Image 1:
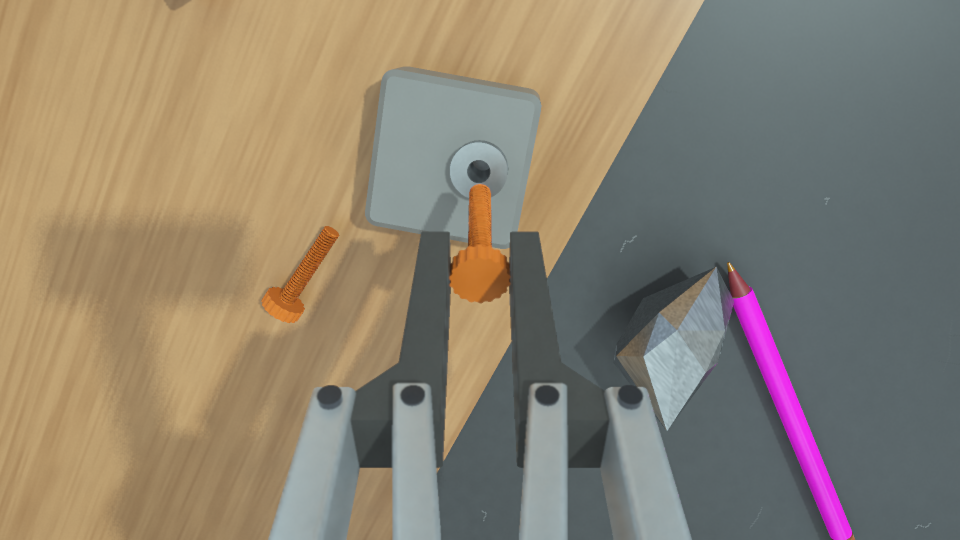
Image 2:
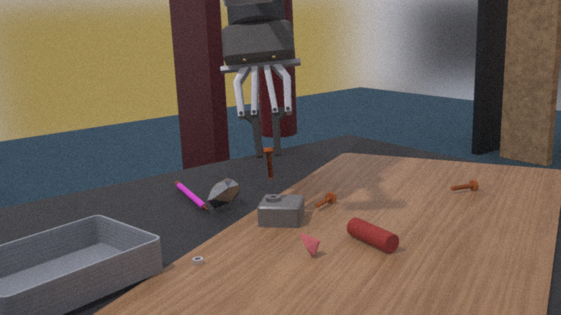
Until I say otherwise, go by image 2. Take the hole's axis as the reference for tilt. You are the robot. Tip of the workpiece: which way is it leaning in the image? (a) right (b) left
a

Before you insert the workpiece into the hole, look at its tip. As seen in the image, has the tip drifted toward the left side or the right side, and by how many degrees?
The right side, 3 degrees

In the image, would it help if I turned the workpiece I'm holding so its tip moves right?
No

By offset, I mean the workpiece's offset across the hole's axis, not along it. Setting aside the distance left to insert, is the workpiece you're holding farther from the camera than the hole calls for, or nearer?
Farther

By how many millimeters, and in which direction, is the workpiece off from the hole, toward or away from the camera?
2 mm away from the camera

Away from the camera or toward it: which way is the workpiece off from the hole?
away

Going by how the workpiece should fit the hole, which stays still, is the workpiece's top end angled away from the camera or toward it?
The top end is angled 24 degrees away from the camera.

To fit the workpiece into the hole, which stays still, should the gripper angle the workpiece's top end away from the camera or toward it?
Angle the top end 24 degrees toward the camera.

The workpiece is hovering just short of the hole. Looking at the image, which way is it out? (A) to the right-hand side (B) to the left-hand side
B

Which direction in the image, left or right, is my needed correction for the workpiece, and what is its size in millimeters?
Right, 2 mm
